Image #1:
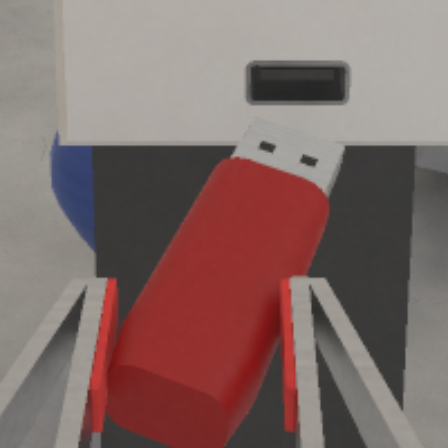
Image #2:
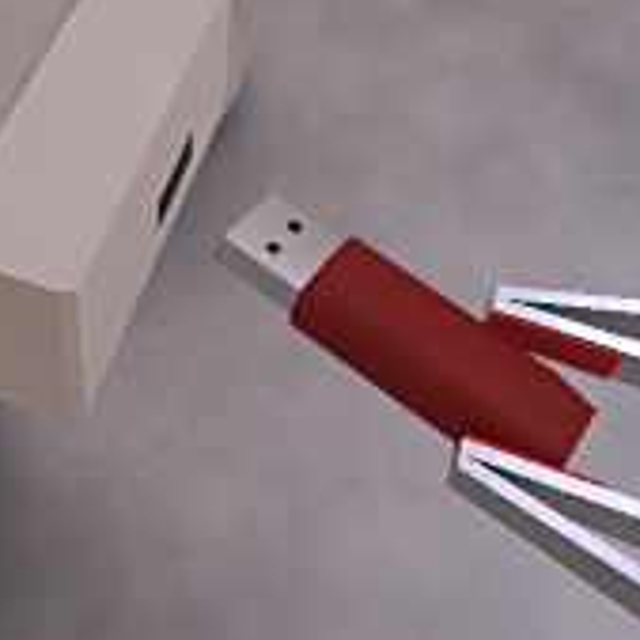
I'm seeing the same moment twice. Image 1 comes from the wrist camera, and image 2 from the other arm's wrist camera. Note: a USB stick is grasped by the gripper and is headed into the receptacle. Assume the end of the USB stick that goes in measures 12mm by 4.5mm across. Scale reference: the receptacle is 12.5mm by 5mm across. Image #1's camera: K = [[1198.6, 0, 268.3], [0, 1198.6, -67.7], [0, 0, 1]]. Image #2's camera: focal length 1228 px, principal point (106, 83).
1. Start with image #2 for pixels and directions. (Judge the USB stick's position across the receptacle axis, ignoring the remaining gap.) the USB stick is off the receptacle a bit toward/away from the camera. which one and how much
away, 3.1 mm
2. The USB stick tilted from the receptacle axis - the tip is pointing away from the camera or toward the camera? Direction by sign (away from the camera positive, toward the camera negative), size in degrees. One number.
5
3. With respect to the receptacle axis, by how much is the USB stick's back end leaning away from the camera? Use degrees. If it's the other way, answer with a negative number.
-5
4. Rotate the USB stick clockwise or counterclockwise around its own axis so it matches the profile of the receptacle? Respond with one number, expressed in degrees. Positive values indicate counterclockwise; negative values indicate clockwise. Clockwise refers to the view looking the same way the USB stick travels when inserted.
11
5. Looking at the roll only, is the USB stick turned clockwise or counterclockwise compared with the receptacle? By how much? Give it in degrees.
Clockwise, 11 deg
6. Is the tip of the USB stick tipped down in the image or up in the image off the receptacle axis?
Up
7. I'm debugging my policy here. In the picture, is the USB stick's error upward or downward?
Downward
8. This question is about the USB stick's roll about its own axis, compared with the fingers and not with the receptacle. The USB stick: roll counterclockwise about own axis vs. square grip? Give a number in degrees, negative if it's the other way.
-10
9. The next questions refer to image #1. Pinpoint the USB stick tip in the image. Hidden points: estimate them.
(296, 144)
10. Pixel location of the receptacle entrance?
(297, 83)
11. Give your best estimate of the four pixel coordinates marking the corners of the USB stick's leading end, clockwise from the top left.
(254, 114), (345, 145), (338, 174), (248, 143)
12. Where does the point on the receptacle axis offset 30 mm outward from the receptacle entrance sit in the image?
(310, 193)
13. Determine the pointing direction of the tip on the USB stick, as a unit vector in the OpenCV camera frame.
[0.28, -0.37, 0.89]
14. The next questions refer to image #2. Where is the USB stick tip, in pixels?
(242, 223)
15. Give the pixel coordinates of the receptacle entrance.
(174, 179)
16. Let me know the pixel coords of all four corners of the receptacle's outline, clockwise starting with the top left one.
(191, 132), (190, 157), (158, 228), (158, 204)
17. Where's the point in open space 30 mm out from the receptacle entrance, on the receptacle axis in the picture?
(406, 247)
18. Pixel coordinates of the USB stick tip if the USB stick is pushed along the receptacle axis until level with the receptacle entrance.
(173, 202)
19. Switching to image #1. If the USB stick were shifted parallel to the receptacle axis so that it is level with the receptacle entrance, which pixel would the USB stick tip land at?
(293, 112)
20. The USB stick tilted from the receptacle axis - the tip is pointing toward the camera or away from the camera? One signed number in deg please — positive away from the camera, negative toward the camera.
-4
